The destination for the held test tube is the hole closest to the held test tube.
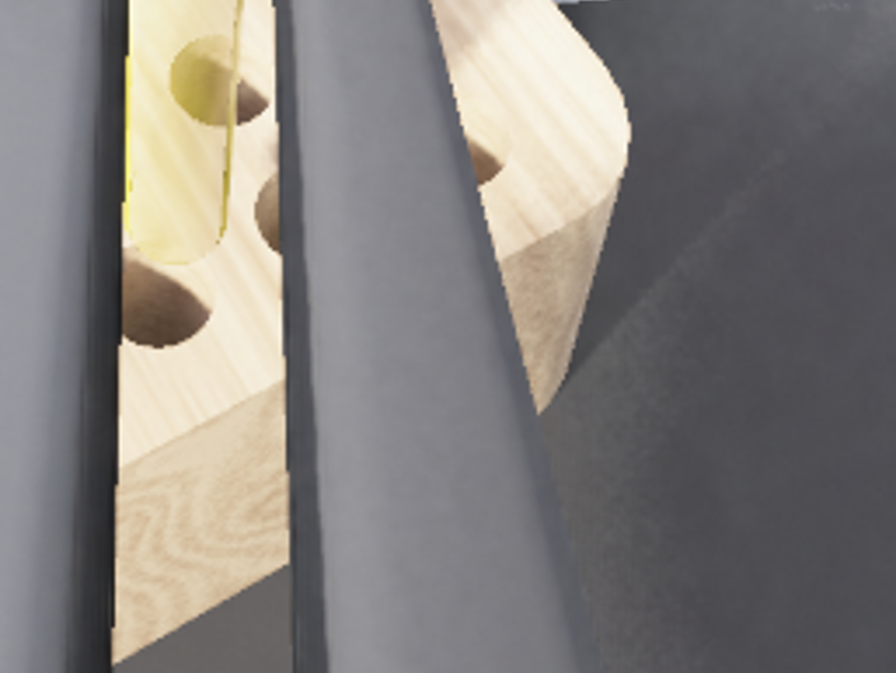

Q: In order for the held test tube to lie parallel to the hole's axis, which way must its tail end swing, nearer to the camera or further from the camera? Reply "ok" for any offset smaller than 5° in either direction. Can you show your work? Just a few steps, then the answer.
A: Tip at [175, 221]
20 mm back along its center line: [182, 74]
If it were straight, that would be at [182, 74]
The difference has a component of 0.6 px further from the camera
At about 11.99 px/mm, that's 0.6 / 11.99 = 0.1 mm
Its tail end leans asin(0.1 / 20) = 0° that way
So: ok
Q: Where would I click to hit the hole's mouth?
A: [157, 292]
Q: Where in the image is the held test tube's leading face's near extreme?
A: [173, 265]
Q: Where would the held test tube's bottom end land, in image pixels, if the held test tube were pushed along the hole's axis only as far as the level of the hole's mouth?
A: [172, 296]
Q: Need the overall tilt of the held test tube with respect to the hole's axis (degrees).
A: 0°
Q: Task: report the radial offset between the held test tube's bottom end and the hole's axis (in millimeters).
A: 1.2 mm
